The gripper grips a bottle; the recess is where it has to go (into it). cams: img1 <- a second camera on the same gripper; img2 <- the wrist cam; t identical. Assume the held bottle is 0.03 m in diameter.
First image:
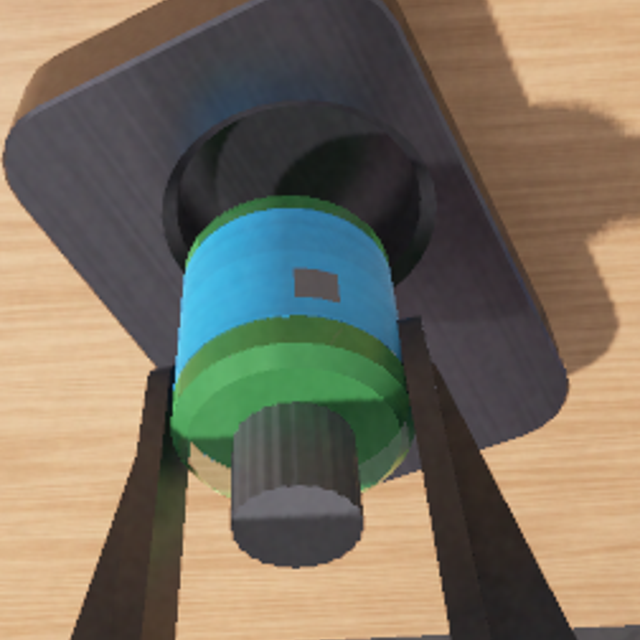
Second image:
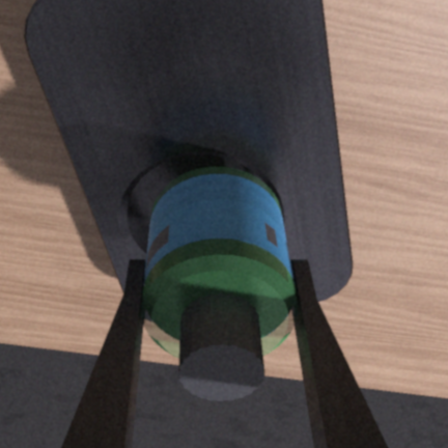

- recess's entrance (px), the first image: (298, 219)
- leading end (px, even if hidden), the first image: (286, 270)
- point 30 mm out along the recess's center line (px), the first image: (308, 364)
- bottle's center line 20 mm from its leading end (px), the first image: (290, 367)
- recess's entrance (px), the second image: (201, 222)
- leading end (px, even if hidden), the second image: (215, 215)
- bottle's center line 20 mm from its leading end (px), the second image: (218, 274)
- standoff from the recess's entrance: 4.4 mm
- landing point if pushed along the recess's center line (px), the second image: (215, 204)
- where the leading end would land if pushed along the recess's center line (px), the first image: (285, 252)
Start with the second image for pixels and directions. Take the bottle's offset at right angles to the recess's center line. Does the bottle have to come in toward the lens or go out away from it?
out
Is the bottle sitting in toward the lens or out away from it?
in
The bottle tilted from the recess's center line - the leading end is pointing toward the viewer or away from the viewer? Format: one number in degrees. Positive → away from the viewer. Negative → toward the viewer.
0
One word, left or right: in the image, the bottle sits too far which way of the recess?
right
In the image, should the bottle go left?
Yes
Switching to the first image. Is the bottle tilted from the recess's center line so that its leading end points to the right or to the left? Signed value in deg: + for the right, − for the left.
0
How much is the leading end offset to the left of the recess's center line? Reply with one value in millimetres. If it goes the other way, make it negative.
2.2
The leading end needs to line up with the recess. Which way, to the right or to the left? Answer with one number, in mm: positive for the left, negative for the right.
-2.2
